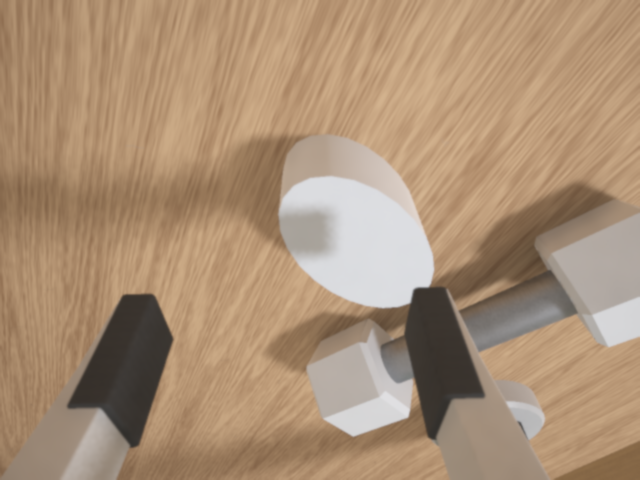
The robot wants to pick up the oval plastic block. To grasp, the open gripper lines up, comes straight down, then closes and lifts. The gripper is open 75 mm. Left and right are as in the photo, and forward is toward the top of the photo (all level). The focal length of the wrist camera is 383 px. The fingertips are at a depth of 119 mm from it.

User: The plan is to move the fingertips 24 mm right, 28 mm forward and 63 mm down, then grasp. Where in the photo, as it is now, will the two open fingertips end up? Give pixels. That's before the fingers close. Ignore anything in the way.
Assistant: (255, 141) and (447, 137)

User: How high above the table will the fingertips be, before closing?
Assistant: 14 mm

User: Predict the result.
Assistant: A finger catches its edge, and pushes it aside.

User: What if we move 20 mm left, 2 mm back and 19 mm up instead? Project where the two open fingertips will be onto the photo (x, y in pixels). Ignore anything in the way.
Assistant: (72, 379) and (346, 372)

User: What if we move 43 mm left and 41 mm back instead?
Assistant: (78, 389) and (278, 383)
